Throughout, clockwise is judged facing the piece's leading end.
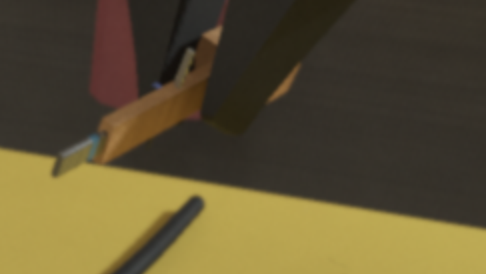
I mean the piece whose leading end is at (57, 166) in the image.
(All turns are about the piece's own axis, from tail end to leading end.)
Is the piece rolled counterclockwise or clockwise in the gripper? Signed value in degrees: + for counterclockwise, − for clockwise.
-28

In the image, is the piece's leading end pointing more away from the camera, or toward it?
Toward
